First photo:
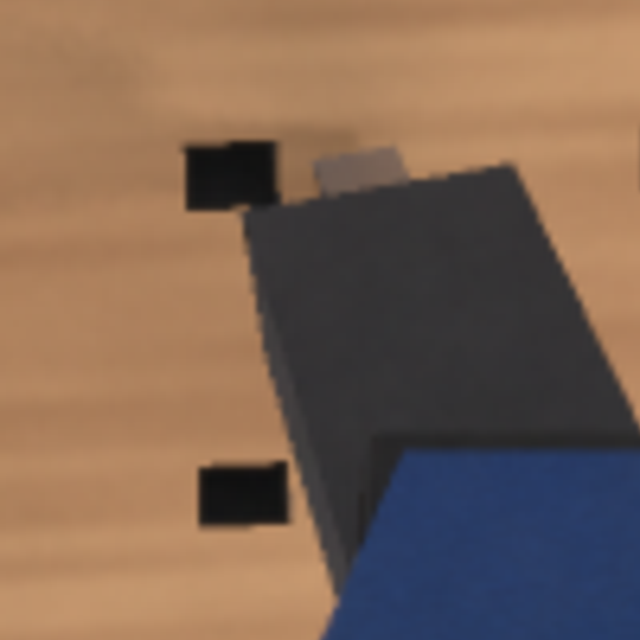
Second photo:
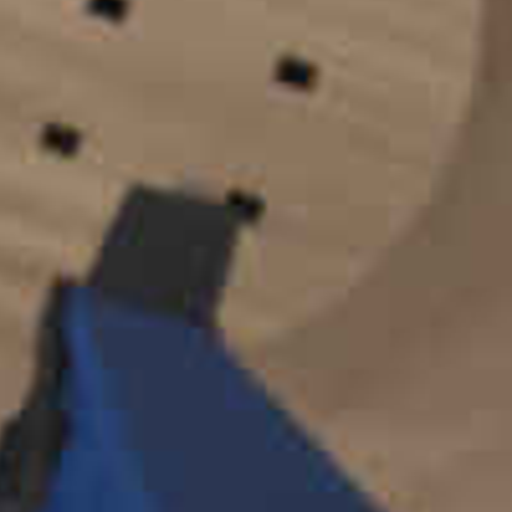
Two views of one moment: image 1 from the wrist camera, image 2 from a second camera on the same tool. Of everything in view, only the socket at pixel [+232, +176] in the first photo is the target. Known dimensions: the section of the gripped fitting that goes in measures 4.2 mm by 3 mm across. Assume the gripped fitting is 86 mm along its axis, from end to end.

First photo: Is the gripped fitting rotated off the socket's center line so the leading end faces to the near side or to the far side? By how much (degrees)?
1° to the far side
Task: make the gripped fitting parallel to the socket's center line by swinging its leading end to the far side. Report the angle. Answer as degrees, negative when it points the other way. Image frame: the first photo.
-1
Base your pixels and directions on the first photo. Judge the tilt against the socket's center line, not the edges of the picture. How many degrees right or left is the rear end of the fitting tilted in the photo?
2° right.
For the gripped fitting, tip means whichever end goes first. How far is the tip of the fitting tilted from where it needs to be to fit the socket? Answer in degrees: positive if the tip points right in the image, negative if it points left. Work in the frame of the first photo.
-2°
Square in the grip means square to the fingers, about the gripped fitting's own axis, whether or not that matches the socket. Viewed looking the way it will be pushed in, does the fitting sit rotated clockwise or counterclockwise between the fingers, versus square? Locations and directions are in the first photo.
counterclockwise
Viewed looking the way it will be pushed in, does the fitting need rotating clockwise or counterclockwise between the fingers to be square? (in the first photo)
clockwise
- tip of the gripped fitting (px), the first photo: [357, 180]
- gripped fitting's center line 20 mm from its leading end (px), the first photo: [413, 325]
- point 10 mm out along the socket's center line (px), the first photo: [246, 249]
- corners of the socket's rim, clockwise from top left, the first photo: [183, 144], [278, 140], [280, 207], [186, 211]
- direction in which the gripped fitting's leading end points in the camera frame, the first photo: [-0.17, -0.43, 0.89]
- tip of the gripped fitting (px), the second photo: [193, 193]
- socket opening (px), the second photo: [243, 207]
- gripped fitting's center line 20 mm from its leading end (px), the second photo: [170, 252]
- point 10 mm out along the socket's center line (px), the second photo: [238, 235]
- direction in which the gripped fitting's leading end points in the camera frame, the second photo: [0.17, -0.42, 0.89]
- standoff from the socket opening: 1.5 mm
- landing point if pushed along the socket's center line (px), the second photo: [194, 189]
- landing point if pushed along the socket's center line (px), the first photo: [355, 170]
